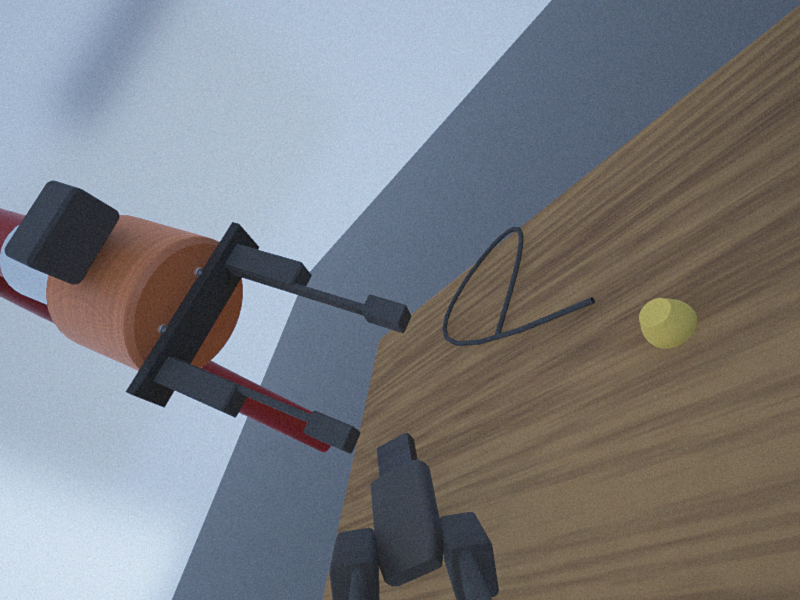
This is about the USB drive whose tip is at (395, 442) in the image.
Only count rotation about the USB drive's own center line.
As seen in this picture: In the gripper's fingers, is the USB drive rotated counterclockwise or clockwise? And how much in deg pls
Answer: counterclockwise, 29 degrees
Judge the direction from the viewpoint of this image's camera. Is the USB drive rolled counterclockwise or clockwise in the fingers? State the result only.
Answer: counterclockwise
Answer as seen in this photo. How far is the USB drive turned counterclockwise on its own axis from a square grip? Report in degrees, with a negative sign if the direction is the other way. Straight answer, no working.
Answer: 29
